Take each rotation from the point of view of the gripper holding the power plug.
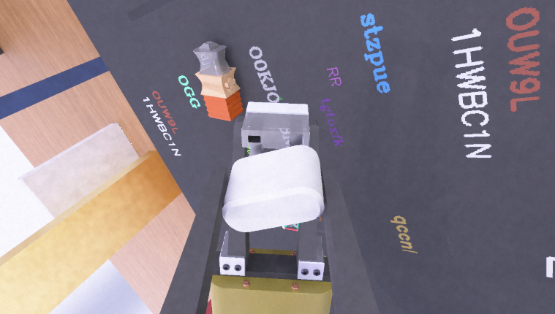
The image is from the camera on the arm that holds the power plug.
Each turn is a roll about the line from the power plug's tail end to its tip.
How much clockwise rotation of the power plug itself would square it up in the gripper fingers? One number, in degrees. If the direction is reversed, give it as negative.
20
